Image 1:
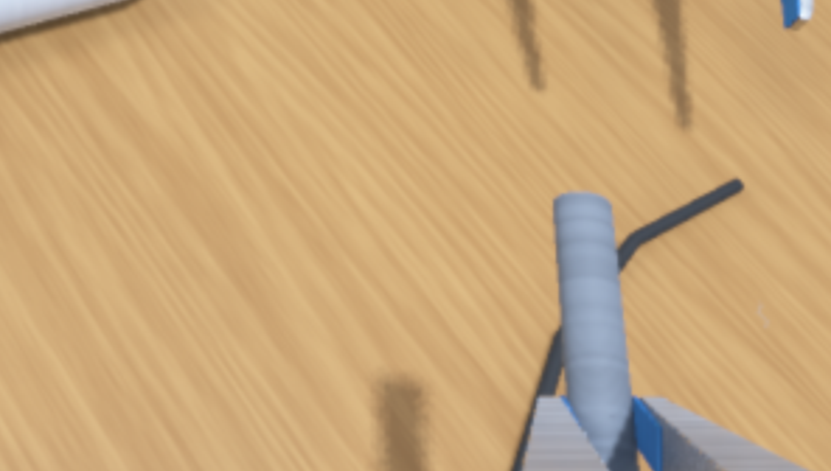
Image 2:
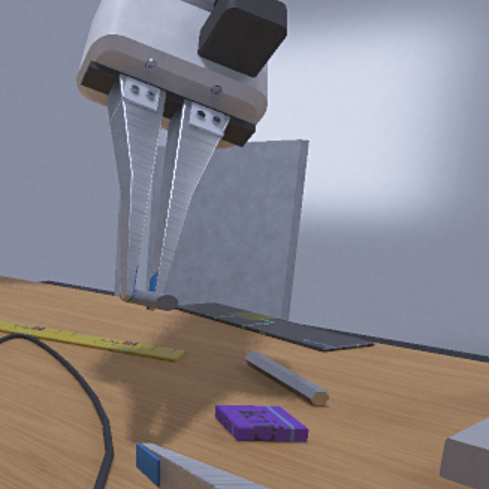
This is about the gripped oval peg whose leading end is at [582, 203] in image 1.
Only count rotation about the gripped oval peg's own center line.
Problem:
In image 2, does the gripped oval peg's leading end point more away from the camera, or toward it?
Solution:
toward
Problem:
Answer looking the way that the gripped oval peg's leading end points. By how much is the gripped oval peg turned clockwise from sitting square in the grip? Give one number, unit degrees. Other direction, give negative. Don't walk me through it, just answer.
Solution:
+17
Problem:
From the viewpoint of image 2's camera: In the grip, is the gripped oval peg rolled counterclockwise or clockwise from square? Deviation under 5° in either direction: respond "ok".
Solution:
counterclockwise
